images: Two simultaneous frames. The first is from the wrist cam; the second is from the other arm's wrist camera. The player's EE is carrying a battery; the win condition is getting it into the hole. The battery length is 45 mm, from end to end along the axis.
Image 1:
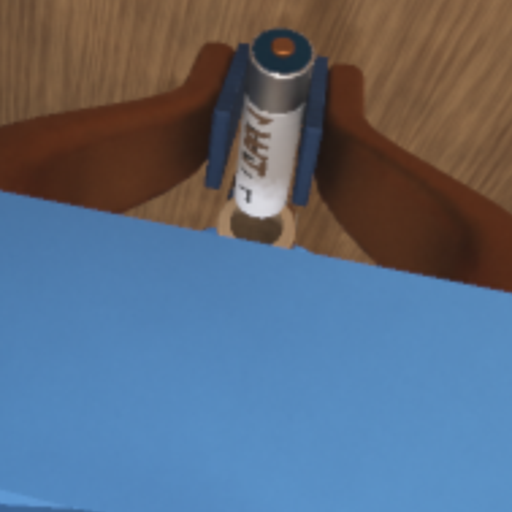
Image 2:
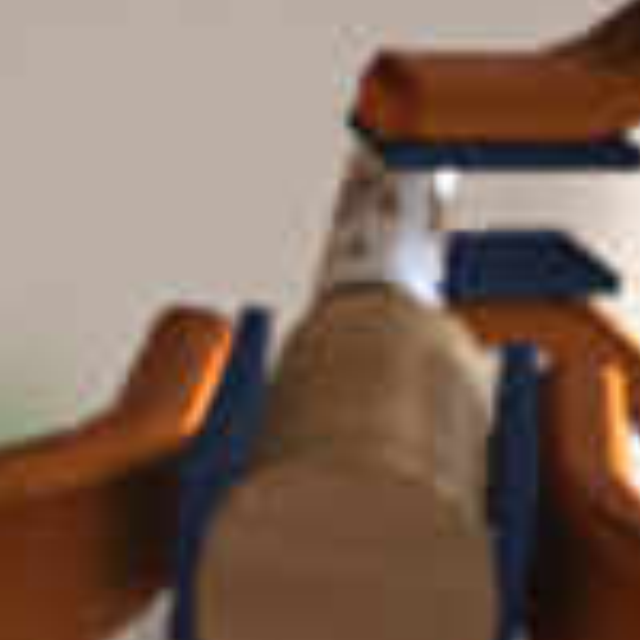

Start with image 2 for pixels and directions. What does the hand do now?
Move the battery 1 mm right. Then push it straight in.
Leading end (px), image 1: [260, 195]
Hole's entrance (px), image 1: [256, 223]
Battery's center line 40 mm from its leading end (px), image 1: [279, 66]
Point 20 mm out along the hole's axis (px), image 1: [264, 171]
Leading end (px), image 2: [368, 337]
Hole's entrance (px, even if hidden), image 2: [378, 387]
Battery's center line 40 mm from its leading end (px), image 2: [396, 181]
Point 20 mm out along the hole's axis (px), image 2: [393, 291]
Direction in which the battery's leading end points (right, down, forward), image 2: [-0.14, 0.40, -0.91]
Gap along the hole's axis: 9 mm
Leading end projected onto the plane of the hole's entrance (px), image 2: [360, 382]
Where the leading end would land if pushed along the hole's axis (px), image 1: [257, 217]
